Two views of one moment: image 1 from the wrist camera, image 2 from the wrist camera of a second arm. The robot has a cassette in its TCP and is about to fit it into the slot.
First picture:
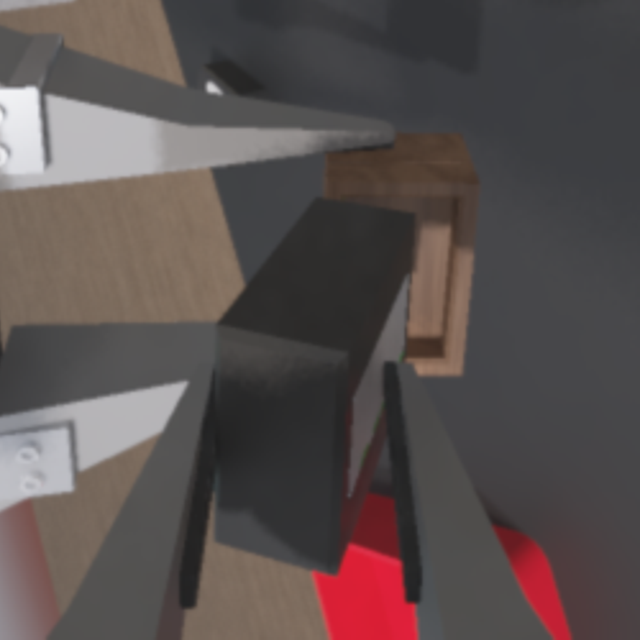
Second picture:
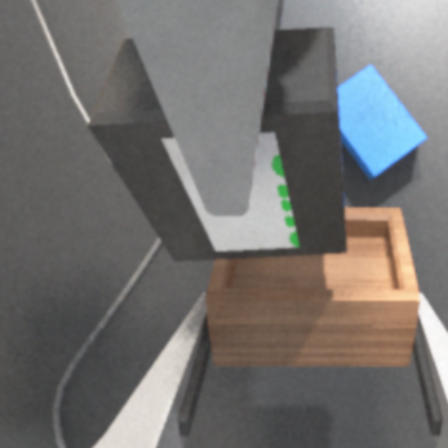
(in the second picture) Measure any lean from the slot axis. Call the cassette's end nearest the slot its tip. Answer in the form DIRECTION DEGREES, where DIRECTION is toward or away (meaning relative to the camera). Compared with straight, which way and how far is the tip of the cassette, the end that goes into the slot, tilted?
away 18
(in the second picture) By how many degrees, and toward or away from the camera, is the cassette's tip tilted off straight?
18 degrees, away from the camera.
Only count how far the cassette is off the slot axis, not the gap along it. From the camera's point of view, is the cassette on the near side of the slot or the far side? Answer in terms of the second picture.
The near side.
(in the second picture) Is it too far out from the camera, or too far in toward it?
Too far in toward the camera, 8.1 mm.
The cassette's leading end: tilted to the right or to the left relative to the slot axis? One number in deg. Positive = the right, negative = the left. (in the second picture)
6
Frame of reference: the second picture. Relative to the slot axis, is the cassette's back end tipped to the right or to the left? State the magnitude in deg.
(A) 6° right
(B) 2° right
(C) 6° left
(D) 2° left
C
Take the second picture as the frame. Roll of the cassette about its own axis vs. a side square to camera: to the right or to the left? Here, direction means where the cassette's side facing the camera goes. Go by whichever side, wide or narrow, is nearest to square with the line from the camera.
left
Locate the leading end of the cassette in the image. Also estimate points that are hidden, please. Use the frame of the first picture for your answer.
(362, 289)
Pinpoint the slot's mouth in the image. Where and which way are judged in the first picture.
(397, 283)
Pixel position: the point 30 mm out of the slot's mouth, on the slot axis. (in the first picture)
(412, 386)
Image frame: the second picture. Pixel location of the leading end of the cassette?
(264, 219)
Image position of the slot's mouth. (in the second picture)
(314, 248)
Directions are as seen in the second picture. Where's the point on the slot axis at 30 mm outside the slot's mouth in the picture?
(316, 148)
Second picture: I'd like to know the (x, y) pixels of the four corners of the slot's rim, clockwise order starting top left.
(240, 215), (388, 217), (400, 286), (225, 285)
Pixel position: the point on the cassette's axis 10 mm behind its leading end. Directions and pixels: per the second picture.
(257, 194)
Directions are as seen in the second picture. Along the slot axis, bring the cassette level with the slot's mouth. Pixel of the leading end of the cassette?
(267, 275)
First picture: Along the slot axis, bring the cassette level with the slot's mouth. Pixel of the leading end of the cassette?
(358, 238)
